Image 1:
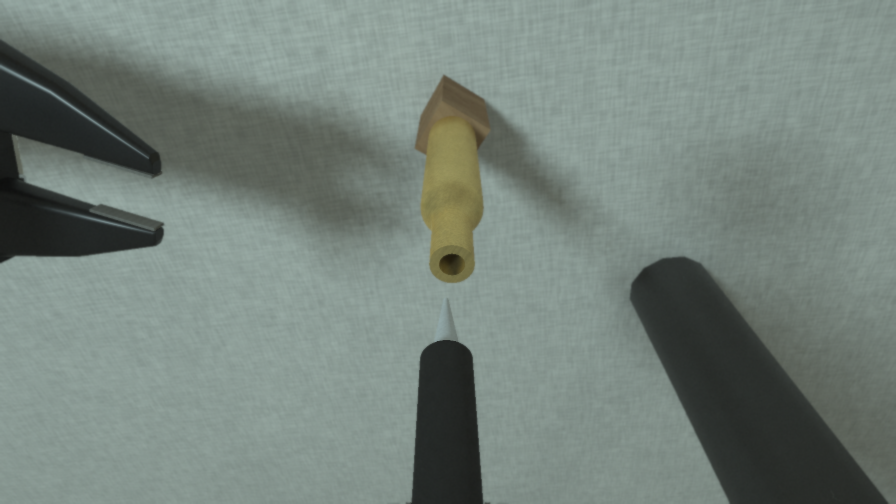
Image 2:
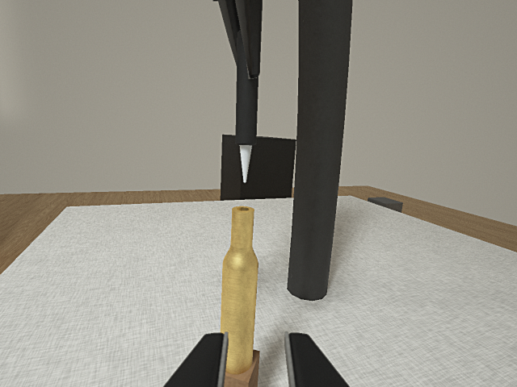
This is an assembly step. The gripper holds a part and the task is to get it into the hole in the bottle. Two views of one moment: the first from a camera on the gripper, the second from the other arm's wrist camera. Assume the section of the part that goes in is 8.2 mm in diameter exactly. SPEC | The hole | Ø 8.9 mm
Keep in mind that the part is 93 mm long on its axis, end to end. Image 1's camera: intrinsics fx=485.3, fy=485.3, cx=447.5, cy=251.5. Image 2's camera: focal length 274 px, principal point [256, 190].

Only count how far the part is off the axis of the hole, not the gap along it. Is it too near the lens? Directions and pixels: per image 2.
Yes
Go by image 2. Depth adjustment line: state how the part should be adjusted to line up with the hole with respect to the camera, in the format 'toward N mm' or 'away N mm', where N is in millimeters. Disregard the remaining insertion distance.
away 1.8 mm
